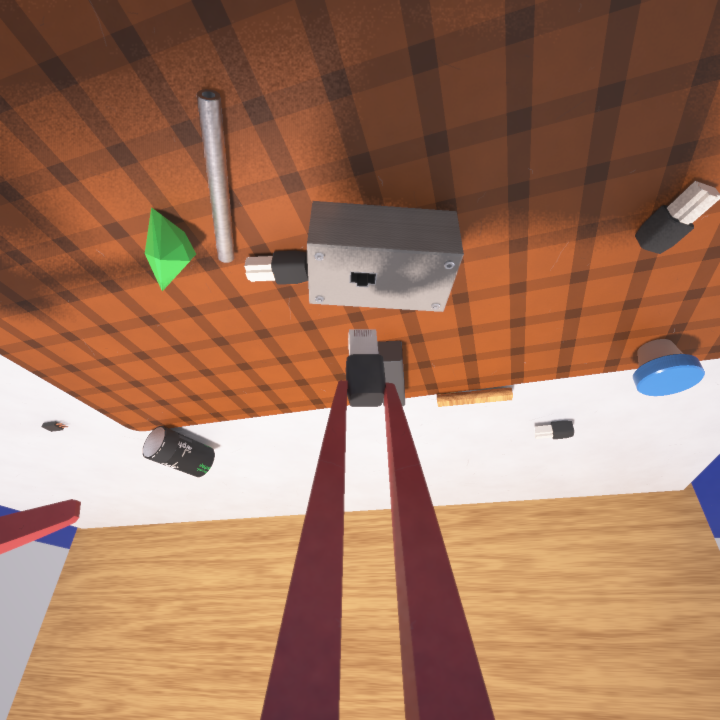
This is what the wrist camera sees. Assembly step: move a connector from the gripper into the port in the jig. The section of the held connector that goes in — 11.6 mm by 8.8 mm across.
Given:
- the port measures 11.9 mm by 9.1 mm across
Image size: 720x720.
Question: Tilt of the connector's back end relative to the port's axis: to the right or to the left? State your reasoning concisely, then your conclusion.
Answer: Tip at [361, 333]
30 mm back along its center line: [366, 394]
If it were straight, that would be at [360, 394]
The difference has a component of 5.6 px to the right
At about 2.55 px/mm, that's 5.6 / 2.55 = 2.2 mm
Its back end leans asin(2.2 / 30) = 4° that way, so its tip points to the left
=> right
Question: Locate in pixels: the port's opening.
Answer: [363, 278]
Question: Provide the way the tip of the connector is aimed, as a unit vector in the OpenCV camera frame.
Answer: [-0.05, -0.83, 0.56]
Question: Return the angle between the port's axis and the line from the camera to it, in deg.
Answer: 45
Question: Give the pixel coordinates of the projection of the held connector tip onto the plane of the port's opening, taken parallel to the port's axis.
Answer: [363, 277]
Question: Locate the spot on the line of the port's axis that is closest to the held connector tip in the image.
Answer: [361, 333]
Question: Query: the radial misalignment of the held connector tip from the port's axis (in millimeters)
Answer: 0.1
